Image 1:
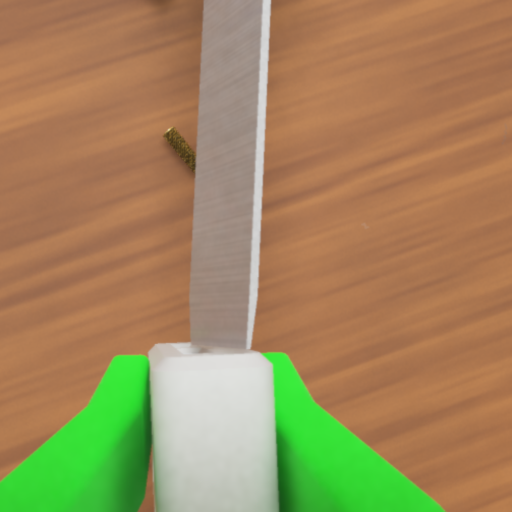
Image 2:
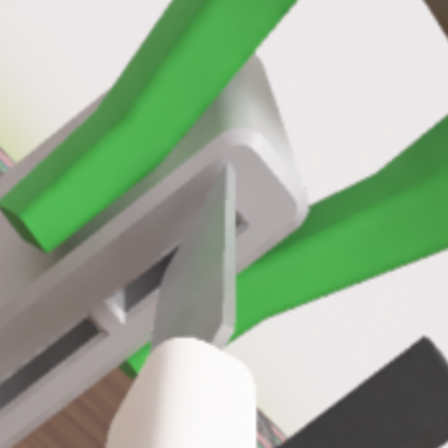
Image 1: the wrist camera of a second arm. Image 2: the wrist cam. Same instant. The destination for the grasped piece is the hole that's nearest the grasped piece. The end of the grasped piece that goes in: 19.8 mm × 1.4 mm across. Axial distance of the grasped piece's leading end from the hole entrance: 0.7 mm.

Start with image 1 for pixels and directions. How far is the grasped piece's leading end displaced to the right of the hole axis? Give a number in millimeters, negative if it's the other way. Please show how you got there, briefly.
Tip at (218, 346), hole at (194, 350)
Gap along the axis ≈ 0.7 mm
Pushed straight in, it lands at (218, 351)
Its miss has a component of 24.6 px to the right
Scale that way ≈ 6.08 px/mm
Offset = 24.6 / 6.08 = 4.0 mm
So: 4.0
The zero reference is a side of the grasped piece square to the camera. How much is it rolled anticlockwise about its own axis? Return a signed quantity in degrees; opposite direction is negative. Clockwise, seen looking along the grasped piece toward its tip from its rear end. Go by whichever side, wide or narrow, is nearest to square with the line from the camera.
29
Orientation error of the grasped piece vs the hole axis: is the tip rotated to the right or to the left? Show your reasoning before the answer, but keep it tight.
Tip at (218, 346)
50 mm back along its center line: (232, 39)
If it were straight, that would be at (205, 36)
The difference has a component of 27.6 px to the right
At about 6.17 px/mm, that's 27.6 / 6.17 = 4.5 mm
Its rear end leans asin(4.5 / 50) = 5° that way, so its tip points to the left
So: Left
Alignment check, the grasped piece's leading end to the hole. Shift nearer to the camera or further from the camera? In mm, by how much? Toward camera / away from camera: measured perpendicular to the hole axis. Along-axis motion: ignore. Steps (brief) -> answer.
Image 1: tip at (218, 346), hole at (194, 350)
Image 2: tip at (197, 218), hole at (175, 263)
Let g be the gap along the axis, d the offset away from image 1's camera, and s the offset to the right in image 1
s ≈ 4.0 mm
In image 1 it looks 0.4 mm out along the axis: 1.0 g + 0.04 d = 0.4
In image 2 it looks 3.7 mm across the axis (right is positive): -0.88 d - 0.48 s = 3.7
Solving: g = 0.7 mm, d = -6.4 mm
So: Further, 6.4 mm
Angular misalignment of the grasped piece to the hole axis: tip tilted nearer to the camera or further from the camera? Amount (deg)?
Nearer, 1 degree
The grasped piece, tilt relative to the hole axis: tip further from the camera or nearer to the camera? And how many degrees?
Nearer, 1 degree
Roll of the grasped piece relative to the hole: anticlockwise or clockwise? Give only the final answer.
Anticlockwise
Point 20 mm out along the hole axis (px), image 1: (189, 232)
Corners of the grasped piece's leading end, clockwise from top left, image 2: (226, 162), (230, 164), (170, 273), (165, 271)
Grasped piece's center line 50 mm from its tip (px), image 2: (188, 330)
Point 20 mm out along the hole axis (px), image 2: (181, 314)
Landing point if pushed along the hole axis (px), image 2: (197, 216)
